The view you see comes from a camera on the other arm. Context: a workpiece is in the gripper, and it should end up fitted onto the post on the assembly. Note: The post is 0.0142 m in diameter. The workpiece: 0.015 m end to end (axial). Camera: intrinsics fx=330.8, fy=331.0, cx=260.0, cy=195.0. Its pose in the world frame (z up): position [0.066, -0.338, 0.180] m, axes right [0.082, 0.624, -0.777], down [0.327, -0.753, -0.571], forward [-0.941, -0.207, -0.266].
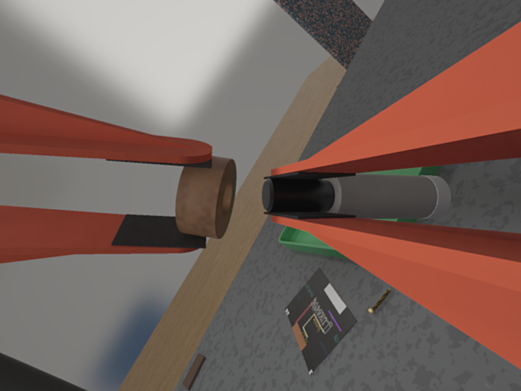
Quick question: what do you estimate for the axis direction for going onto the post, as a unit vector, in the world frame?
[-0.18, 0.53, -0.83]
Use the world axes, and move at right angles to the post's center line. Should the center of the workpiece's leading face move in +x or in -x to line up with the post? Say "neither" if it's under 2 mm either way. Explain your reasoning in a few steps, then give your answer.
Move down in the image ≈ -1.8 mm, along [0.33, -0.76, -0.56]
Move away from the camera ≈ 3.3 mm, along [-0.93, -0.37, -0.04]
x: -1.8 × 0.33 + 3.3 × -0.93 = -3.7 mm
Answer: -x
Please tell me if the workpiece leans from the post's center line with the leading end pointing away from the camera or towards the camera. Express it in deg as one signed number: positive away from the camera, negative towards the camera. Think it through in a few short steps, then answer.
If it were straight, the workpiece would be seen about 80° from end-on
It's seen about 102° from end-on
Its back end leans 102 - 80 = 22° away from the camera, so its leading end points towards the camera
Answer: -22
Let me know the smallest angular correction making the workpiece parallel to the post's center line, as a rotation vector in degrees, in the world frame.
[1, 20, 13]
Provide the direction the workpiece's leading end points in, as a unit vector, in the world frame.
[0.23, 0.52, -0.82]
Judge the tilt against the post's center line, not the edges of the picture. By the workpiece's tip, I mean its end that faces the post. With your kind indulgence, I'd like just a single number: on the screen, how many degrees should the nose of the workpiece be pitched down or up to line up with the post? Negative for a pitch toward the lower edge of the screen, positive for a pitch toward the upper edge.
+8°
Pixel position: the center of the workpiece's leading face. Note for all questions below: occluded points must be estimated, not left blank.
[227, 199]
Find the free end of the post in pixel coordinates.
[265, 195]
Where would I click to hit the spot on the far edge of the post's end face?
[261, 195]
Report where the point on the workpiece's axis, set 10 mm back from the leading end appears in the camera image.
[202, 195]
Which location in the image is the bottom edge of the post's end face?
[265, 209]
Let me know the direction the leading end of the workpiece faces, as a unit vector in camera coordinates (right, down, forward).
[0.98, 0.16, -0.10]
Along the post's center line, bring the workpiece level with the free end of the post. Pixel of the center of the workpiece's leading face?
[268, 199]
